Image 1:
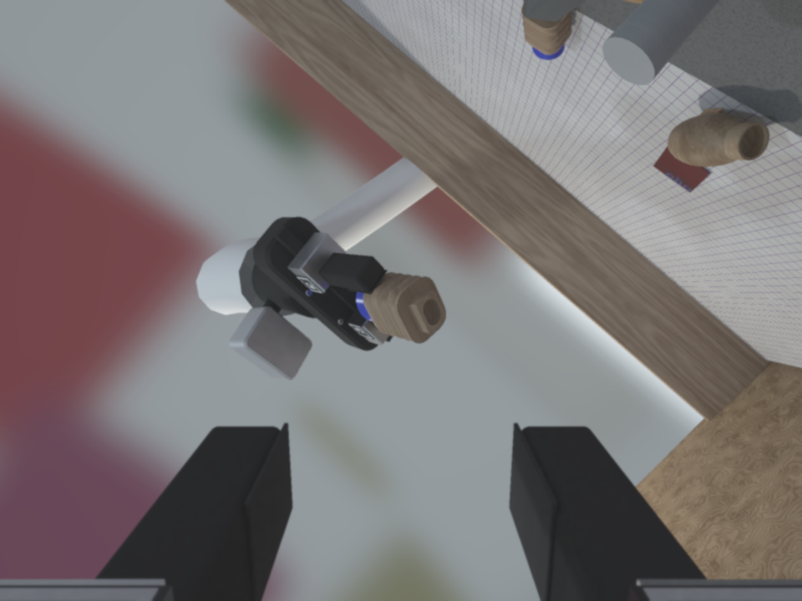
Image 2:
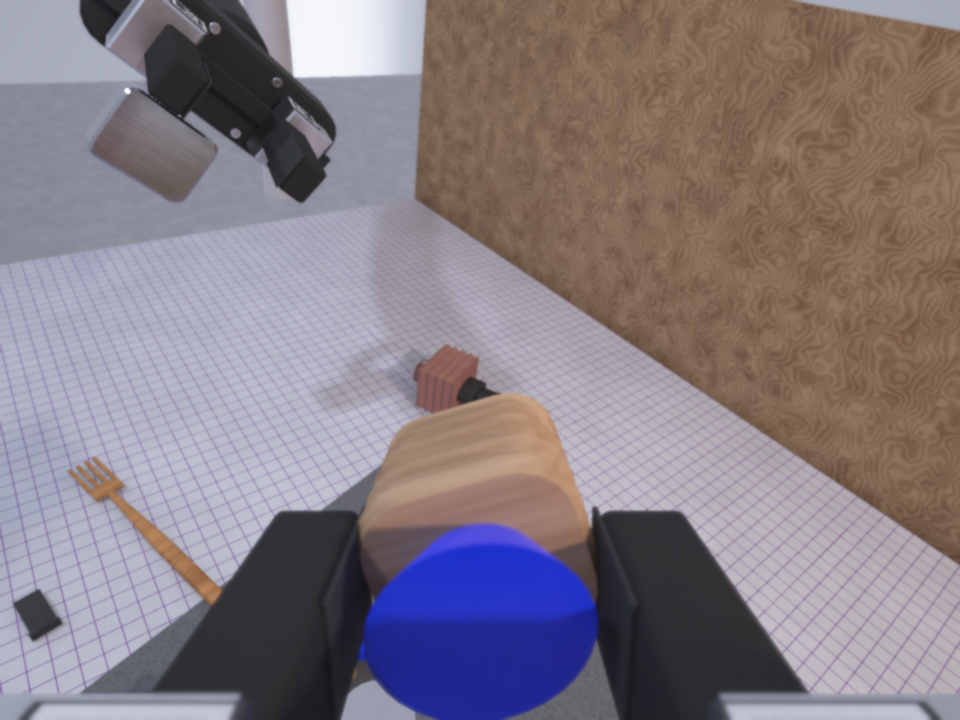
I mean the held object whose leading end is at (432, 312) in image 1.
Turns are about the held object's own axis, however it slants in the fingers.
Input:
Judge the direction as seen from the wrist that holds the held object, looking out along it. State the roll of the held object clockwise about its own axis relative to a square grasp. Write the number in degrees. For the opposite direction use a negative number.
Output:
-17.2

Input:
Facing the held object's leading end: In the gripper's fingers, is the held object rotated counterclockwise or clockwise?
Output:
Clockwise
